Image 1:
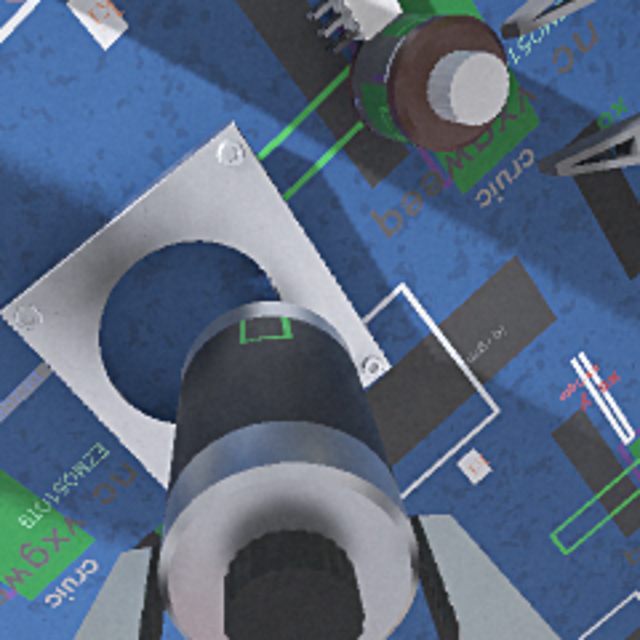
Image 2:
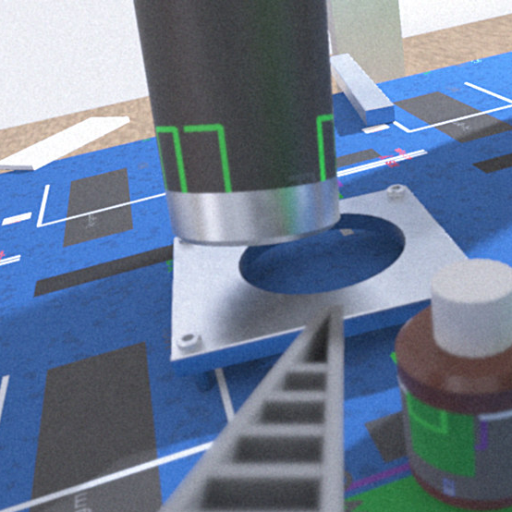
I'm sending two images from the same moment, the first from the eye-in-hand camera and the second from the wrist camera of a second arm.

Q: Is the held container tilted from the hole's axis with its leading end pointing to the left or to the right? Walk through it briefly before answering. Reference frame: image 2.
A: Leading end at (257, 228)
50 mm back along its center line: (236, 44)
If it were straight, that would be at (213, 49)
The difference has a component of 22.4 px to the right
At about 3.81 px/mm, that's 22.4 / 3.81 = 5.9 mm
Its back end leans asin(5.9 / 50) = 7° that way, so its leading end points to the left
Final answer: left

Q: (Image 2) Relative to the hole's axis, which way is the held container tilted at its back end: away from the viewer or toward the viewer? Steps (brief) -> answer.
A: If it were straight, the held container would be seen about 67° from end-on
It's seen about 79° from end-on
Its back end leans 79 - 67 = 12° away from the viewer, so its leading end points toward the viewer
Final answer: away

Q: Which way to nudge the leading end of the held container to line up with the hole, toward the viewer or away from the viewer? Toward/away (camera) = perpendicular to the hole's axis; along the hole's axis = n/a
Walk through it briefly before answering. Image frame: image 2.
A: Image 2: leading end at (257, 228), hole at (321, 249)
Image 1: leading end at (269, 383), hole at (195, 337)
Let g be the gap along the axis, d the offset away from image 2's camera, and s the offset to the right in image 2
s ≈ -18.2 mm
In image 2 it looks 9.6 mm out along the axis: 0.9 g + 0.44 d + 0.02 s = 9.6
In image 1 it looks 10.2 mm across the axis (right is positive): -1.0 d - 0.03 s = 10.2
Solving: g = 15.8 mm, d = -9.7 mm
Final answer: away
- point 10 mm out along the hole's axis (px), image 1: (202, 348)
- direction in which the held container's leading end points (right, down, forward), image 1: [-0.04, -0.50, 0.87]
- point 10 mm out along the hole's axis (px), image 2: (316, 221)
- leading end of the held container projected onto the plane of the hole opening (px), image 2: (269, 274)
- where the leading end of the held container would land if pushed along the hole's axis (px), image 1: (253, 364)

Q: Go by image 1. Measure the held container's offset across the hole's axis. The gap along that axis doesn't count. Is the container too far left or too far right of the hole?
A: right
